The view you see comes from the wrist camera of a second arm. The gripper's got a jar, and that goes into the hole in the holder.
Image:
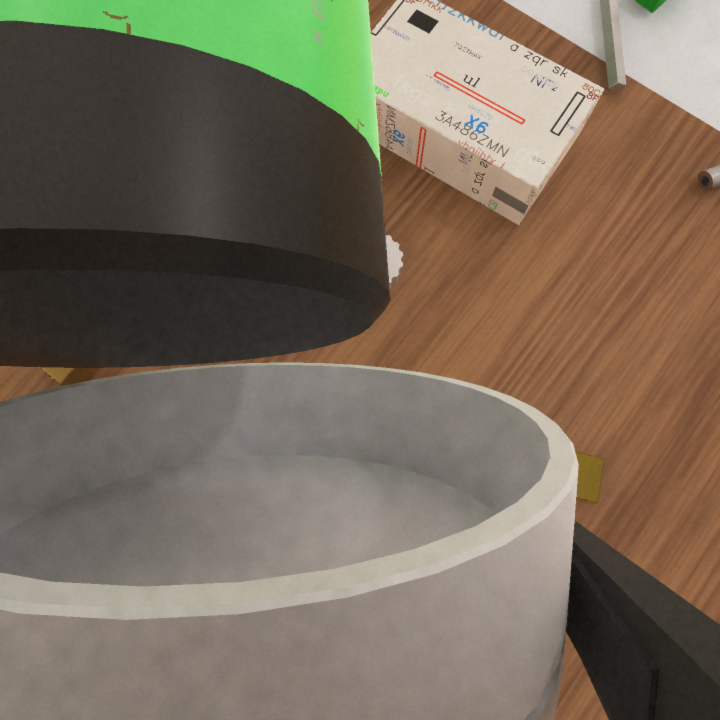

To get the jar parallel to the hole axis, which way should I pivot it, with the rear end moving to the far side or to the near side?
near side
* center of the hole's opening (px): (248, 422)
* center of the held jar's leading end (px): (127, 337)
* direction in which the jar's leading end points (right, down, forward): [0.07, 0.99, -0.11]
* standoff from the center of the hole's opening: 10 mm
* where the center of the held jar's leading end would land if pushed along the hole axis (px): (133, 424)
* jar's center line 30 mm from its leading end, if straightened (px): (103, 32)
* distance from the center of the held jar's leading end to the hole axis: 13 mm
